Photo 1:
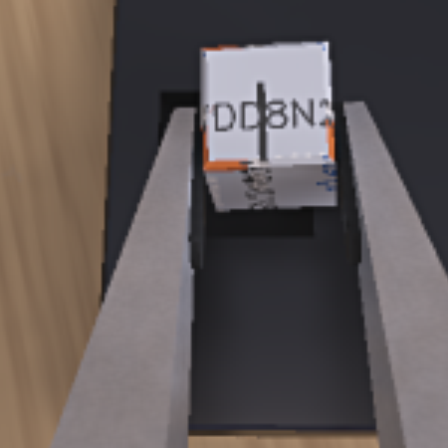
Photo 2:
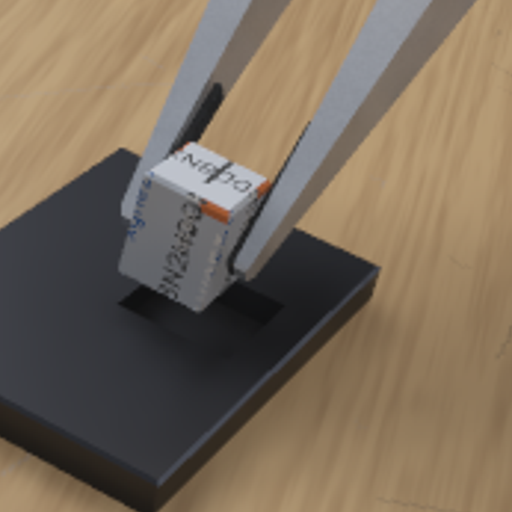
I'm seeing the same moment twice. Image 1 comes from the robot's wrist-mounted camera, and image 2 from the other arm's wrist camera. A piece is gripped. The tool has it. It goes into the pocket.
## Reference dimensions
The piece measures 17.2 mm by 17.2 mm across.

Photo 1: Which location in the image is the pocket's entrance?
(234,161)
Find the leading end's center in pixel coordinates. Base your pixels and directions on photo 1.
(274,153)
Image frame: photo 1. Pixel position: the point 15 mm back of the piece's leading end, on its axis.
(268,118)
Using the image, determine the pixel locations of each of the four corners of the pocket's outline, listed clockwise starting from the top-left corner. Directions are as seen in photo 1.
(159,91), (310,89), (314,237), (155,237)
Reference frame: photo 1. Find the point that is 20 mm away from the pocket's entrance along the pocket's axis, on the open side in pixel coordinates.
(230,113)
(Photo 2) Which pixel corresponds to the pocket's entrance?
(202,305)
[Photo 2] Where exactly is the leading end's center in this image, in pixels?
(178,276)
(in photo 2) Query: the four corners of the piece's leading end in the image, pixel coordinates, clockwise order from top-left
(122,274), (162,241), (233,278), (196,312)
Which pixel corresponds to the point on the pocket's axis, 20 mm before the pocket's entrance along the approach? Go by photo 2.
(226,212)
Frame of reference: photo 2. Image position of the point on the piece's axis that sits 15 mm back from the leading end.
(200,207)
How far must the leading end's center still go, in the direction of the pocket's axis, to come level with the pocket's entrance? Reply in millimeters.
4 mm
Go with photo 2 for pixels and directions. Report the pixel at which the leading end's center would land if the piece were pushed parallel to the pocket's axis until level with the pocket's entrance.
(174,291)
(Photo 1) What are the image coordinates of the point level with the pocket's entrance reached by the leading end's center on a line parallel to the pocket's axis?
(274,160)
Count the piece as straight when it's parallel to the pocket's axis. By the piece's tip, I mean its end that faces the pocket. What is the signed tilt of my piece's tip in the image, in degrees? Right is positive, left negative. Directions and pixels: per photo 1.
3°
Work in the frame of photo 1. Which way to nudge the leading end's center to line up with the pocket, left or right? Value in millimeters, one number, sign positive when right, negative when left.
-6
